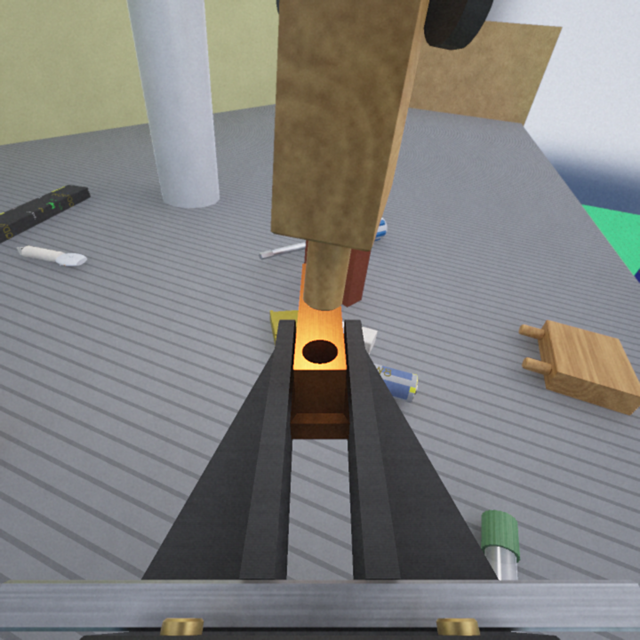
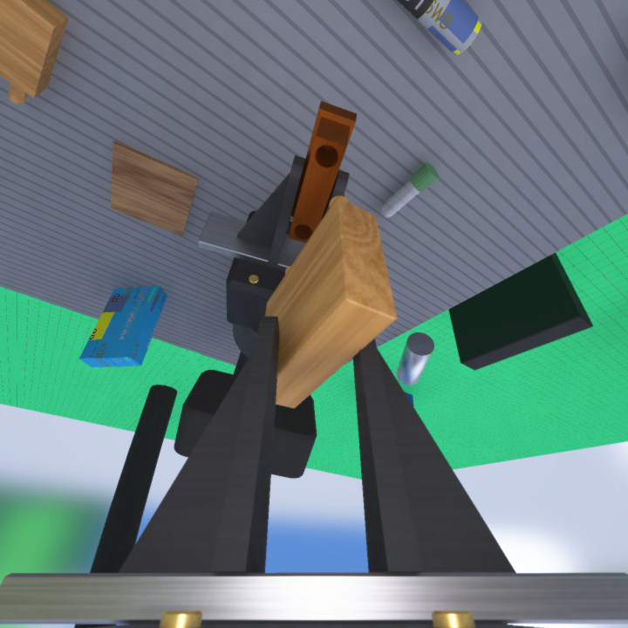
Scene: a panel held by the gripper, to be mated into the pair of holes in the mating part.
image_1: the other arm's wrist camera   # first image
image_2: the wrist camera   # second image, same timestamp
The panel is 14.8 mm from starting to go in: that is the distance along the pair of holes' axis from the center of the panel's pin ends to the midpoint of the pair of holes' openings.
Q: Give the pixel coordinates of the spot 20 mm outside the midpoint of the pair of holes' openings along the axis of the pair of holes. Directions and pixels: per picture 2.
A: [305, 232]
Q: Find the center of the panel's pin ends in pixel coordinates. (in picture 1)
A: [339, 267]
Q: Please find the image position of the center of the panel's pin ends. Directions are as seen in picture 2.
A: [314, 240]
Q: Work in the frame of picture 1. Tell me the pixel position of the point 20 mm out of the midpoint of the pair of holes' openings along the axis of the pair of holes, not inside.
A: [320, 231]
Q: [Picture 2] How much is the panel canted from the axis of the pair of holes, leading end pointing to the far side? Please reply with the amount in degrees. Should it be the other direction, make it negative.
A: 5
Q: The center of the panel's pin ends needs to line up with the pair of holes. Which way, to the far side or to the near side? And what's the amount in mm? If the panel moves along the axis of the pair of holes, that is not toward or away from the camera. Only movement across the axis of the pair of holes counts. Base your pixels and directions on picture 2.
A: Near side, 7.1 mm
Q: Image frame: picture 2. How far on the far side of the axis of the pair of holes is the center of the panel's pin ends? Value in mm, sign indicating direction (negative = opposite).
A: 7.1
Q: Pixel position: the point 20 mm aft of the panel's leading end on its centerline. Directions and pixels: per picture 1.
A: [355, 166]
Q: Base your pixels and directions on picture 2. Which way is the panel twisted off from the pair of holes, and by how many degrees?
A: Clockwise, 14°
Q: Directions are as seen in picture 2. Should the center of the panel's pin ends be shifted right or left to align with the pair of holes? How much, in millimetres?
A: Left, 3.6 mm
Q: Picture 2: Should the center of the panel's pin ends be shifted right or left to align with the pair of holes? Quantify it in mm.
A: Left, 3.6 mm
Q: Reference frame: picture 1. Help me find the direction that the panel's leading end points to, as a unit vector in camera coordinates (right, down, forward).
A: [-0.11, 0.85, 0.52]
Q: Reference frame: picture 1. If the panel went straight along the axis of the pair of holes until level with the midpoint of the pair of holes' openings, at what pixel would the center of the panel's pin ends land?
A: [337, 321]
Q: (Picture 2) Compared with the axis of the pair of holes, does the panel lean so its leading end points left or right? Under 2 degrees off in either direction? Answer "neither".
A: Left
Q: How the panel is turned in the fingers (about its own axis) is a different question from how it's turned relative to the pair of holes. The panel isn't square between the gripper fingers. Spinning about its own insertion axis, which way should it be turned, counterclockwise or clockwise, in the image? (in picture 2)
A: counterclockwise
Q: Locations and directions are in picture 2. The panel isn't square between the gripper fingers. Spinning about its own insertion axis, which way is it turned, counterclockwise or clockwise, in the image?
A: clockwise
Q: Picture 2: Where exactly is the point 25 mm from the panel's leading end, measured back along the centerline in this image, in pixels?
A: [314, 288]
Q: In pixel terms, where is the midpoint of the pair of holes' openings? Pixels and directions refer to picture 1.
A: [320, 305]
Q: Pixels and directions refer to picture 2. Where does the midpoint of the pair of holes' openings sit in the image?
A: [313, 198]
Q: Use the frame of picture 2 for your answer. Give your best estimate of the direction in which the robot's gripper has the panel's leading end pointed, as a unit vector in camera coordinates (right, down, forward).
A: [0.00, -0.76, 0.65]
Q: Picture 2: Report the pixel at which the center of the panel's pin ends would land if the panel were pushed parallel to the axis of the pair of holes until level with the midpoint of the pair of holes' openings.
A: [319, 215]
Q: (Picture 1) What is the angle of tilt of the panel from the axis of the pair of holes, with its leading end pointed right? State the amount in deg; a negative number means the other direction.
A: -6
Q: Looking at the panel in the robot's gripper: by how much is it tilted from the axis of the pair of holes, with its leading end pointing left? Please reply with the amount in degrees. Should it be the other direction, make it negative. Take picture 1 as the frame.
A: 6
